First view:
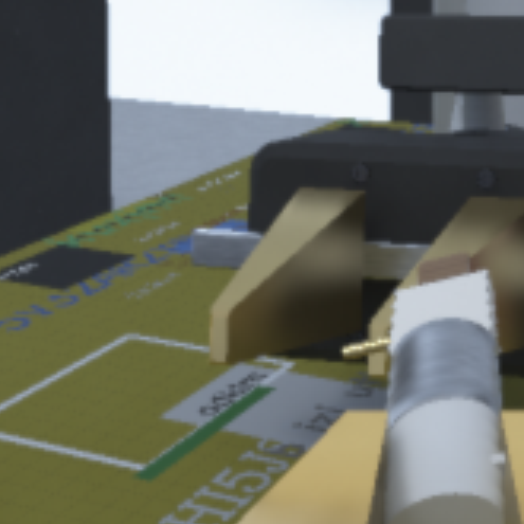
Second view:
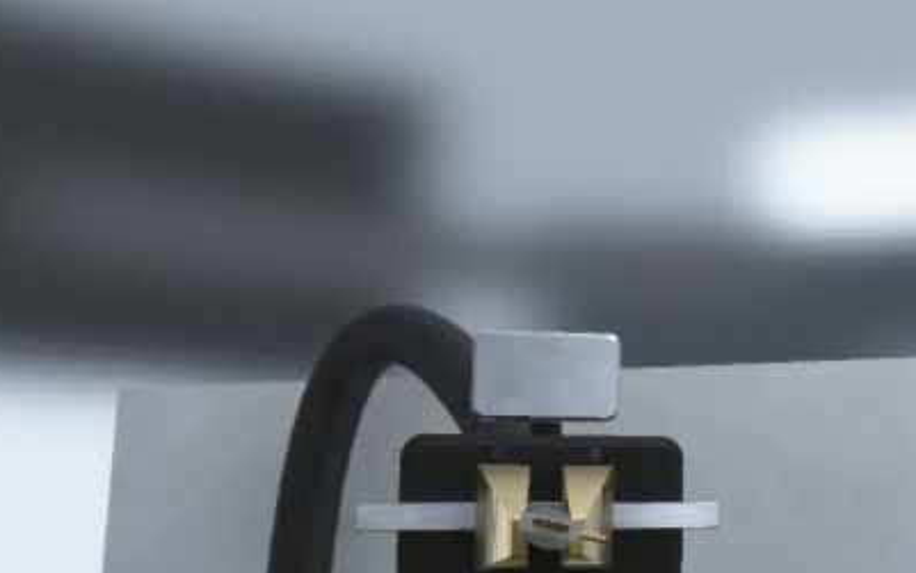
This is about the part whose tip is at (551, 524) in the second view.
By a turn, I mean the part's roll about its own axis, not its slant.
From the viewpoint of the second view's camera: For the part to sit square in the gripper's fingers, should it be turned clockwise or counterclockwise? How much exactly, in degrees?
counterclockwise, 14 deg
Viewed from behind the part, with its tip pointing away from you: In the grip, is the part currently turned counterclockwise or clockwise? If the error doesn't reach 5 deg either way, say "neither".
counterclockwise
